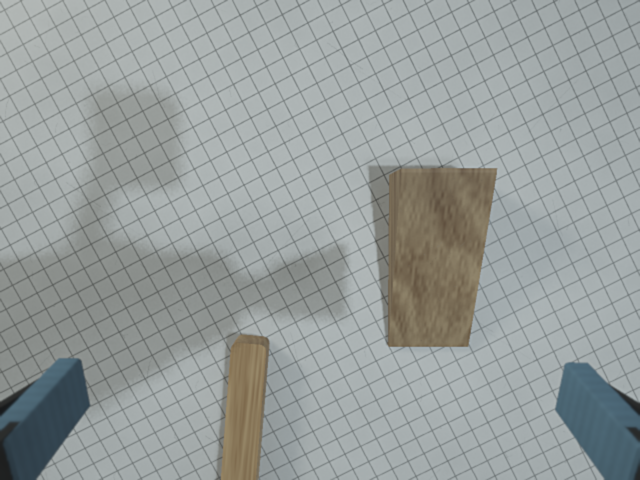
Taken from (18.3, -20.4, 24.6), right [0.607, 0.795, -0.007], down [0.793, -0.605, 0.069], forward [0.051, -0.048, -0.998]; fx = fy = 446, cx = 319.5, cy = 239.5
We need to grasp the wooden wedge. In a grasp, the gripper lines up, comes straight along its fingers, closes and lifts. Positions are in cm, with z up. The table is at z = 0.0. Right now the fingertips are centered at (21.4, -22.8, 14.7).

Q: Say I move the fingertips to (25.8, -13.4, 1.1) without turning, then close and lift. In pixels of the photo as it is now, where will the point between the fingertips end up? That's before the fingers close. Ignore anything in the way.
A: (515, 241)

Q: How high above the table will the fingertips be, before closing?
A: 1.1 cm

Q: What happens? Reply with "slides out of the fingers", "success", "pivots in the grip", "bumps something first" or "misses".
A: bumps something first

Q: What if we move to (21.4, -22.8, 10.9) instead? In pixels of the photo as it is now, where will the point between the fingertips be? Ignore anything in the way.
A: (322, 337)

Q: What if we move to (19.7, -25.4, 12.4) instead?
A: (212, 356)

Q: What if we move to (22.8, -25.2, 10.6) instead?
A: (290, 411)

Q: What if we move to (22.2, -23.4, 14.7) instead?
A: (324, 423)

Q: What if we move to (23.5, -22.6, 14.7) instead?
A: (385, 449)

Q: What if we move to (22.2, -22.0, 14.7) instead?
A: (372, 389)

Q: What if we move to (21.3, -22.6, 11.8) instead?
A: (325, 336)
